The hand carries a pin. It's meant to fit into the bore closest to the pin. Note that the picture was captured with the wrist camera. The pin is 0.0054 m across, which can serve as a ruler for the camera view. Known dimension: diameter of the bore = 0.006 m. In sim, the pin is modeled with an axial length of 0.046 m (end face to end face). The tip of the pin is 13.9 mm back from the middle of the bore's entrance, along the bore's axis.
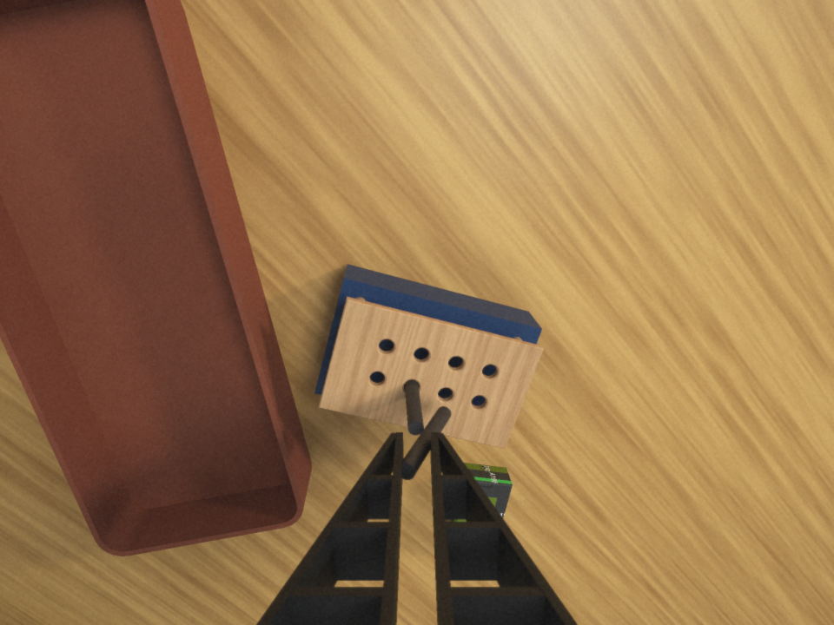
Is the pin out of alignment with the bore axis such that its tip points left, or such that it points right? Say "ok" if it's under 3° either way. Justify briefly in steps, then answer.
Tip at (444, 413)
30 mm back along its center line: (421, 448)
If it were straight, that would be at (453, 461)
The difference has a component of 29.1 px left
At about 3.21 px/mm, that's 29.1 / 3.21 = 9.1 mm
Its rear end leans asin(9.1 / 30) = 18° that way, so its tip points right
=> right
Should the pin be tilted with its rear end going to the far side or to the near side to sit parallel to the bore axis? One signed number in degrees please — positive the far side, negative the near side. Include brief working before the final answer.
Tip at (444, 413)
30 mm back along its center line: (421, 448)
If it were straight, that would be at (453, 461)
The difference has a component of 16.2 px to the near side
At about 2.74 px/mm, that's 16.2 / 2.74 = 5.9 mm
Its rear end leans asin(5.9 / 30) = 11° that way, so its tip points to the far side
=> 11
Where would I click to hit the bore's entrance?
(445, 395)
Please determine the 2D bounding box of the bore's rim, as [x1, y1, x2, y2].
[437, 388, 453, 402]
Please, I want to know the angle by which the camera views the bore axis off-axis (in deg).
29
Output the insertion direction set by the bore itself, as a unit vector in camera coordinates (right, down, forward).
[-0.06, -0.33, 0.94]
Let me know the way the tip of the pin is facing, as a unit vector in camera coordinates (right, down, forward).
[0.28, -0.19, 0.94]
